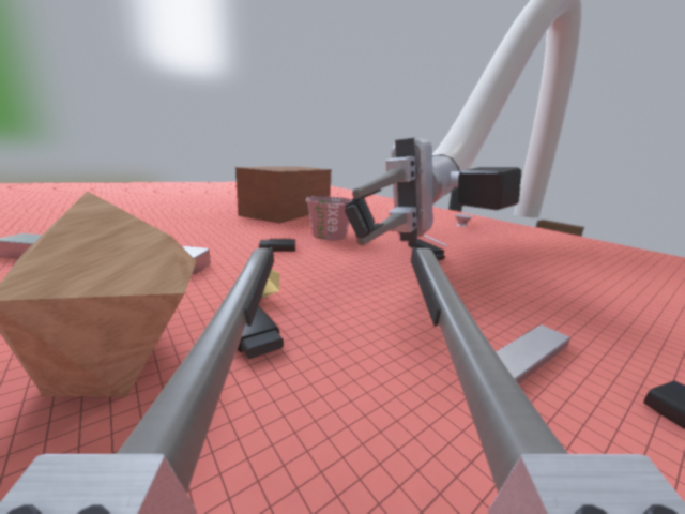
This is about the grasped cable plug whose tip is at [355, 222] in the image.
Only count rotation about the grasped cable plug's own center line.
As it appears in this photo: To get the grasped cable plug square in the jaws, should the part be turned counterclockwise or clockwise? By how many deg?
clockwise, 21 degrees

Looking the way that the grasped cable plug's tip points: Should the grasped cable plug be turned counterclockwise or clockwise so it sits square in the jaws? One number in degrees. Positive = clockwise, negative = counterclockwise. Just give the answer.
-21

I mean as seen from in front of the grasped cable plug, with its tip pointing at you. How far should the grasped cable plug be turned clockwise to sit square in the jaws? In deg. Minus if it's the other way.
21

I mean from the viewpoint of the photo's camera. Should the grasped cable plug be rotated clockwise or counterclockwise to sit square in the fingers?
clockwise
